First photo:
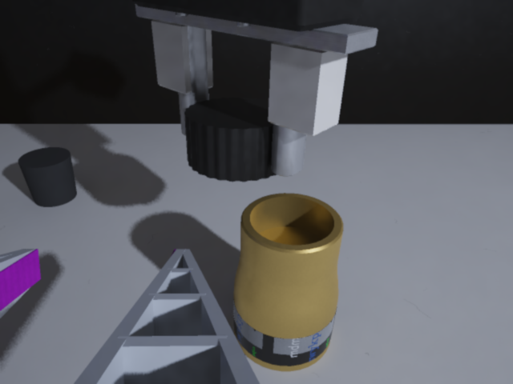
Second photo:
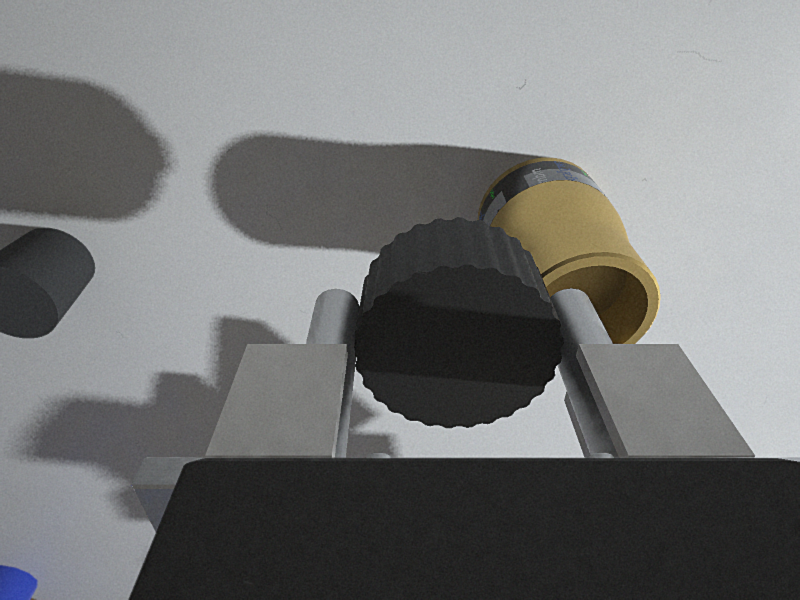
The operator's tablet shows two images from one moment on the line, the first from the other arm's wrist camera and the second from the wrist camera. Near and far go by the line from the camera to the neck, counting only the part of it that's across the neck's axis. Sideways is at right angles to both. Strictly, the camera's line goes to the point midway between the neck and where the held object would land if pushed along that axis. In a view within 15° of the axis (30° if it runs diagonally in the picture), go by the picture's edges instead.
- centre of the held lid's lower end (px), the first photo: (238, 159)
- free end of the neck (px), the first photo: (291, 218)
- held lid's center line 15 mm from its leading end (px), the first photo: (238, 129)
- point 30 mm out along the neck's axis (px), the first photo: (297, 153)
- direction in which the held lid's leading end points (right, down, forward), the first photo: [-0.03, 0.88, 0.48]
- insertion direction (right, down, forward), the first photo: [-0.03, 0.86, 0.52]
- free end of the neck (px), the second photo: (587, 315)
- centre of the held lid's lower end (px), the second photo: (451, 299)
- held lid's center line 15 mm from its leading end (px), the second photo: (454, 332)
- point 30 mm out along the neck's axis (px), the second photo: (623, 386)
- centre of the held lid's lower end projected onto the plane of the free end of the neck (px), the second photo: (448, 282)
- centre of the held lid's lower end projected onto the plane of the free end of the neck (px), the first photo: (238, 174)
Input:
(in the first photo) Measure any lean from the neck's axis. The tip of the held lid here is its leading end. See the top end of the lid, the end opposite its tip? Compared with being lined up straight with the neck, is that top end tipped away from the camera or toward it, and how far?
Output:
Away from the camera, 3 degrees.
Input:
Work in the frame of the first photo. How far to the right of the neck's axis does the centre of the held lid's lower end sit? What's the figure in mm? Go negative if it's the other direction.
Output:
-25.3
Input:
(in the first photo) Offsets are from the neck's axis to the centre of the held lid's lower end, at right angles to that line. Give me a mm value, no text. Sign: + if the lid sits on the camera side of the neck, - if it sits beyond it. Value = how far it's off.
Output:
-36.2
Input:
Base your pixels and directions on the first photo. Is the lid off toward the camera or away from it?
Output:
away
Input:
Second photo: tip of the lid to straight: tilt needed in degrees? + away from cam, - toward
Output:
-3°
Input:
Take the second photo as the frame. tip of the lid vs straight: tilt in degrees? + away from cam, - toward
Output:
+3°
